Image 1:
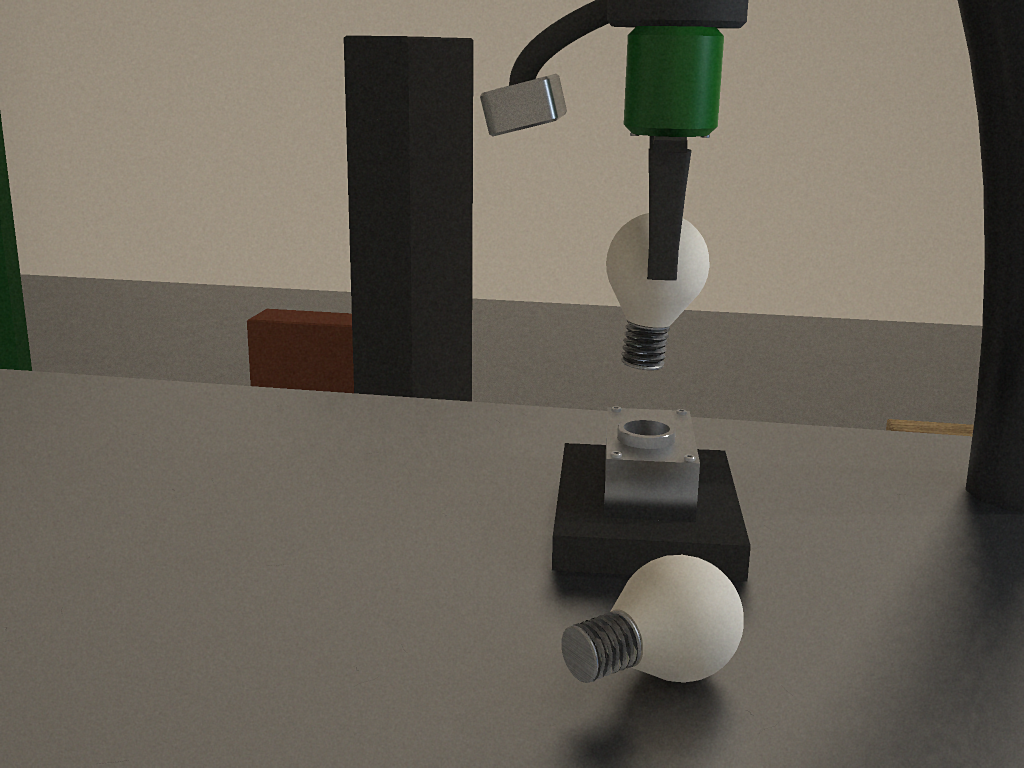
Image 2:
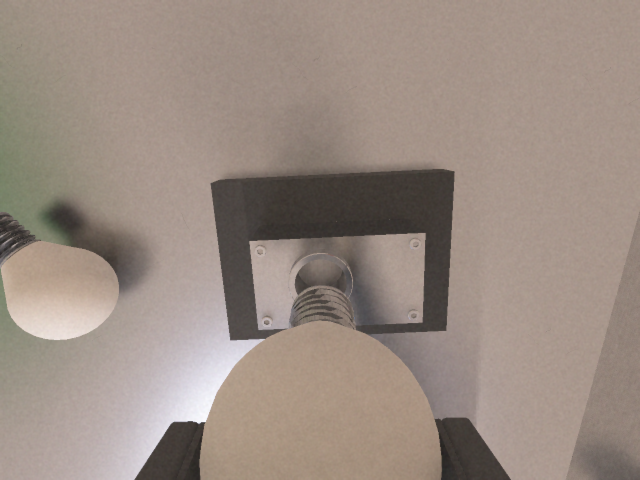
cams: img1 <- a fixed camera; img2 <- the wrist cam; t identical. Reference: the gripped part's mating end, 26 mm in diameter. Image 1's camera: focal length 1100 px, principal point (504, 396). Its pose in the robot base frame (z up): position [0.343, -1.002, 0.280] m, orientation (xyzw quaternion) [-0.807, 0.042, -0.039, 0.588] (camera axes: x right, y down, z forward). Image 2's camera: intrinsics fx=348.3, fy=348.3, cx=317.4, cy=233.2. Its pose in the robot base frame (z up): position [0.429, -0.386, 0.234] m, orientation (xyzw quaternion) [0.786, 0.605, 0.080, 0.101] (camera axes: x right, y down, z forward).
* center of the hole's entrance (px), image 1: (646, 427)
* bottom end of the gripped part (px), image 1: (642, 363)
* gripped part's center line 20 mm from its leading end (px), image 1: (647, 330)
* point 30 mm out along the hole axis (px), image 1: (649, 379)
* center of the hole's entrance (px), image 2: (320, 284)
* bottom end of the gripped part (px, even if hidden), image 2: (322, 311)
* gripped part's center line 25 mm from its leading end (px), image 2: (321, 351)
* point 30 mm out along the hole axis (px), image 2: (321, 310)
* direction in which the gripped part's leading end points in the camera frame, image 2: [0.02, -0.34, 0.94]
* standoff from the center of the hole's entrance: 39.2 mm
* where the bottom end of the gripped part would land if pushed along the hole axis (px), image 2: (320, 275)
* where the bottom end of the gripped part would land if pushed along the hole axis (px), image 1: (638, 427)
